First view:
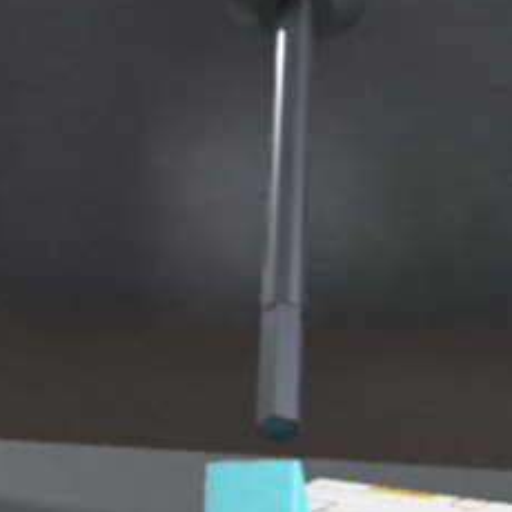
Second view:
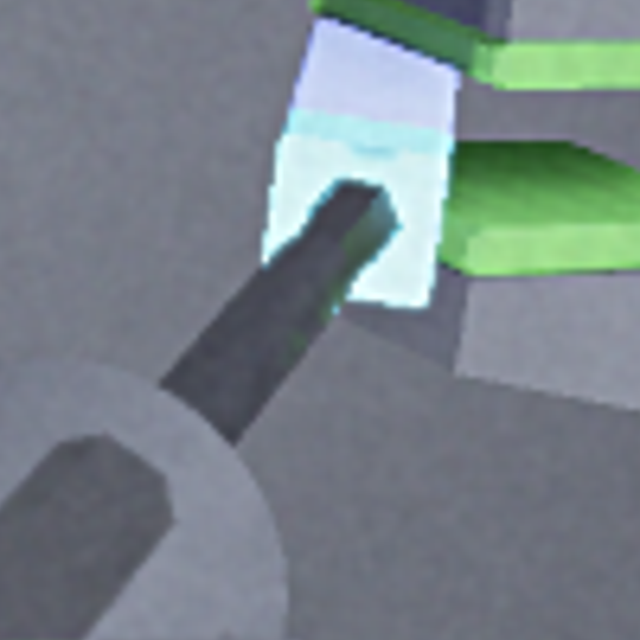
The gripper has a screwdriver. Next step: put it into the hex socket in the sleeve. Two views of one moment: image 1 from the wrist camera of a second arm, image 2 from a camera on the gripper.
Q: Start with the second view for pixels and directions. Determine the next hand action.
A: Tilt the screwdriver's tail end 8 degrees right, pivoting on its tip. Roll it 3 degrees counterclockwise, as seen from its tail end. Move the screwdriver 1.2 mm toward the bottom of the picture. Then guide it straight in.
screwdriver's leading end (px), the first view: [278, 431]
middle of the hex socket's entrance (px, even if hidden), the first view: [259, 484]
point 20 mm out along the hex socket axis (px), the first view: [268, 233]
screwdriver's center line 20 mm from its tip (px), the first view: [287, 213]
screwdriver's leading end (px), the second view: [360, 213]
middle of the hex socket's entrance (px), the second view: [354, 220]
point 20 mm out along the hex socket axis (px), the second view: [328, 356]
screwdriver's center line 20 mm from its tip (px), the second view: [253, 345]
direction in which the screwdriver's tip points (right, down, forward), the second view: [0.24, -0.21, 0.95]
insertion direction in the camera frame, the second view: [0.10, -0.22, 0.97]
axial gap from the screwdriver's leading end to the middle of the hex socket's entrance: 3.8 mm
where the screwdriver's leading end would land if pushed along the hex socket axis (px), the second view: [364, 191]
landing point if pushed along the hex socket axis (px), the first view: [276, 481]
